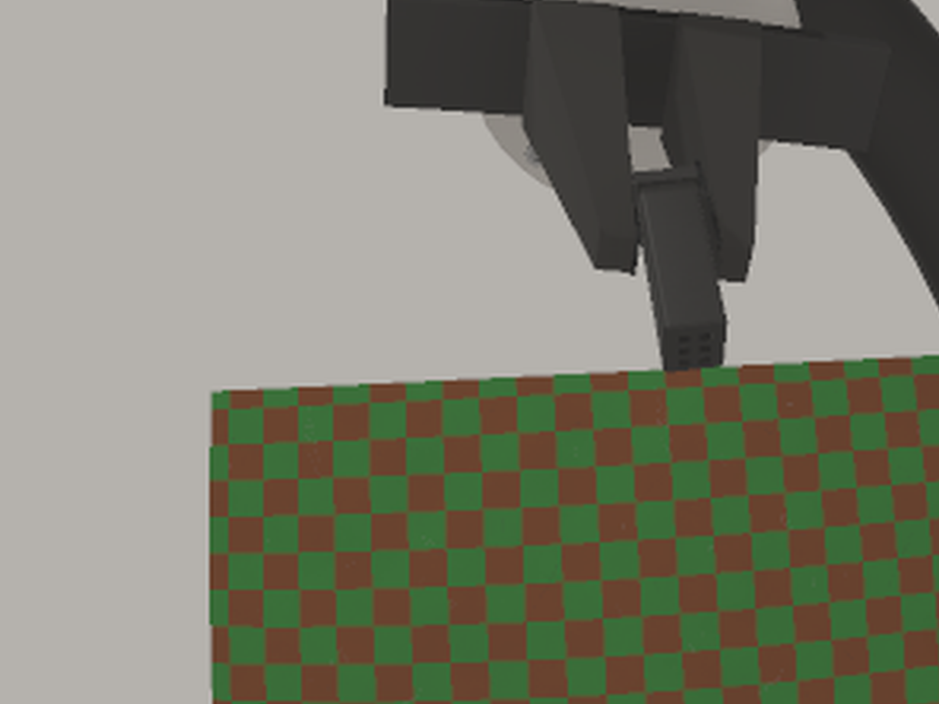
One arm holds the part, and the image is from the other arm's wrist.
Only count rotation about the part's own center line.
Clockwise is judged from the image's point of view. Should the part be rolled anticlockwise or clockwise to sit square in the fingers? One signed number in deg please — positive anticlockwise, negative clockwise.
-10

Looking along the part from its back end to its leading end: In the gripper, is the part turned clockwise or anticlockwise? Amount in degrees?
clockwise, 10 degrees
